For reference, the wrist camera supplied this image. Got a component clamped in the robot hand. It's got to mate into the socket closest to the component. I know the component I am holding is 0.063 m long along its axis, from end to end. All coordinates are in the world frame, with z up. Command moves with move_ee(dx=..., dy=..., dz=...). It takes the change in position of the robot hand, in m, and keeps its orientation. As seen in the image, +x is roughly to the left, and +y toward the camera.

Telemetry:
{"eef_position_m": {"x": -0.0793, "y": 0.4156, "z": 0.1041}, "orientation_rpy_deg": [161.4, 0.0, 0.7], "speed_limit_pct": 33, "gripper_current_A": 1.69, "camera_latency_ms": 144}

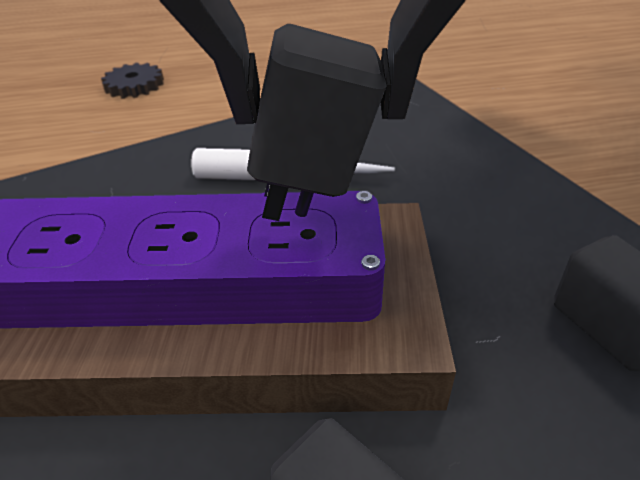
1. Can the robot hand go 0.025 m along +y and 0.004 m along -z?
move_ee(dx=0.0000, dy=0.0250, dz=-0.0040)
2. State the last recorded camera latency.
144 ms
